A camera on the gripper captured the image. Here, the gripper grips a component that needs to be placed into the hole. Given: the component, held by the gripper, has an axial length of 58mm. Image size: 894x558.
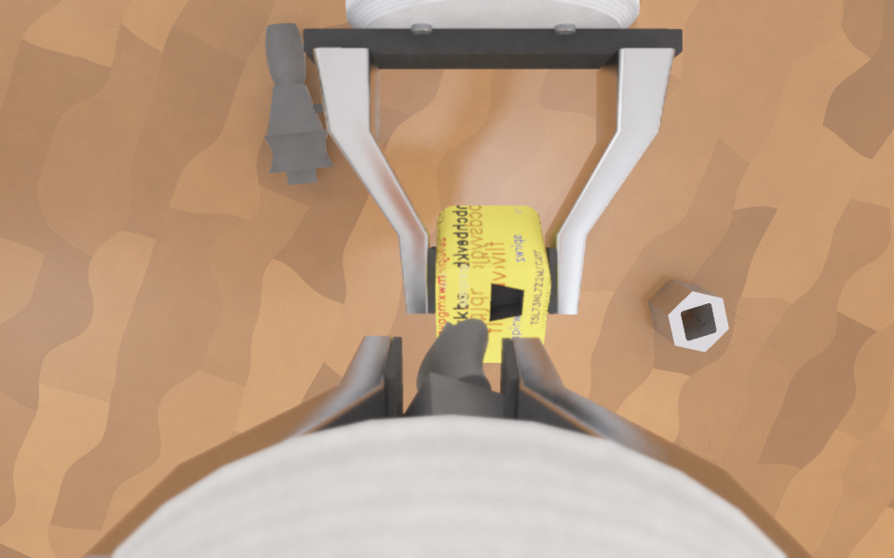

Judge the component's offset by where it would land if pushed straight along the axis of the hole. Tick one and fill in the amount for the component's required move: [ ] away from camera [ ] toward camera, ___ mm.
Away from camera, 15.5 mm
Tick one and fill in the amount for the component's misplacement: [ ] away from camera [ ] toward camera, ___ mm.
Toward camera, 15.5 mm
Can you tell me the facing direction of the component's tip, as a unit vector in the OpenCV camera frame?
[0.01, -0.64, 0.76]
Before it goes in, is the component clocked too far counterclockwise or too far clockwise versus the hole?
clockwise
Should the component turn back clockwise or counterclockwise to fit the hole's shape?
counterclockwise
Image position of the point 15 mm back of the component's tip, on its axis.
(451, 401)
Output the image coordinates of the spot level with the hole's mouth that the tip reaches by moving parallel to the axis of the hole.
(451, 255)
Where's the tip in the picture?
(451, 343)
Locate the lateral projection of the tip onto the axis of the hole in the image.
(515, 391)
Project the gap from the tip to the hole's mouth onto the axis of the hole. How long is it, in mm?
28.2 mm
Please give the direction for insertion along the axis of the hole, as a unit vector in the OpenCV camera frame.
[0.00, -0.64, 0.77]
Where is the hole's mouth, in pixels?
(506, 302)
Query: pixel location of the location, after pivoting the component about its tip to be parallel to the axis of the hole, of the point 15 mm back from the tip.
(452, 400)
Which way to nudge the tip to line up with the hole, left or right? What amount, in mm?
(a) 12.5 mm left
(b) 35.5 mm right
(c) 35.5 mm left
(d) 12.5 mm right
d
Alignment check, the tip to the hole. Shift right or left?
right
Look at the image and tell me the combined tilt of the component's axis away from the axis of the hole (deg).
1°
